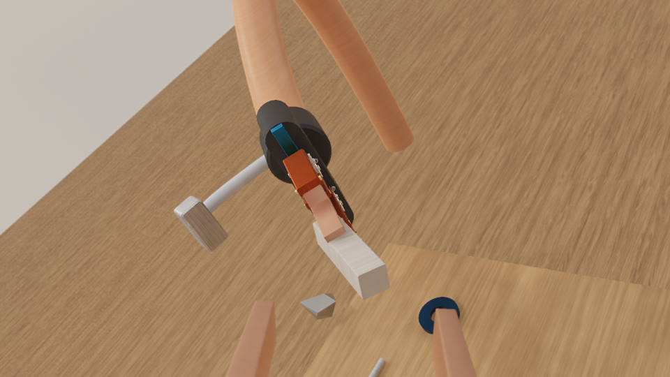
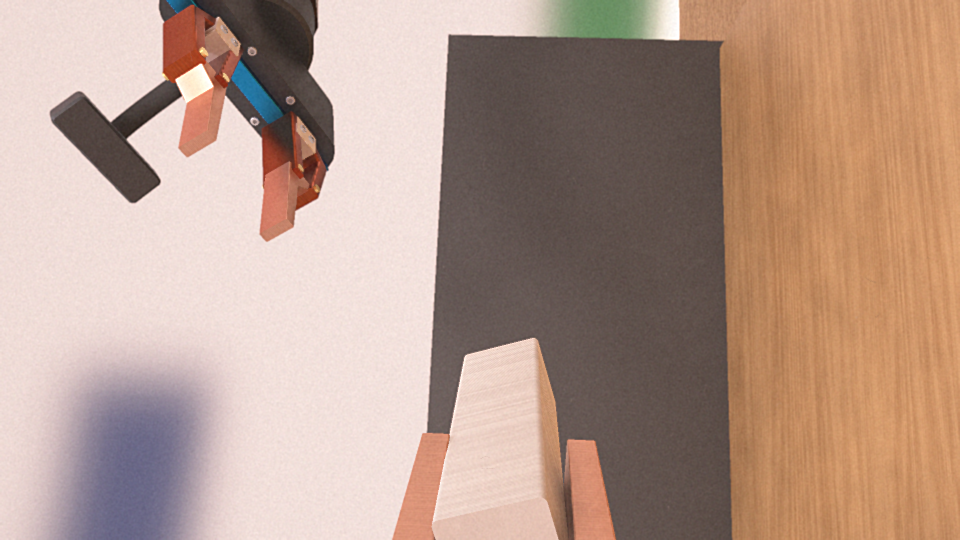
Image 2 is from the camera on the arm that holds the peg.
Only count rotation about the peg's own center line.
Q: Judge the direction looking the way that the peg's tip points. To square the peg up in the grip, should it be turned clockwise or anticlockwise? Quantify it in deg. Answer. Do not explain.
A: Clockwise, 17 deg
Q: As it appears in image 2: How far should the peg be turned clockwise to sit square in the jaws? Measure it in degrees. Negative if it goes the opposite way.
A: 17
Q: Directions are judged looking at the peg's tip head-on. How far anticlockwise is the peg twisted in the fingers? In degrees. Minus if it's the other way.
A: -17
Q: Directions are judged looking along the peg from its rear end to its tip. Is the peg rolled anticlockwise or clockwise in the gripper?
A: Anticlockwise
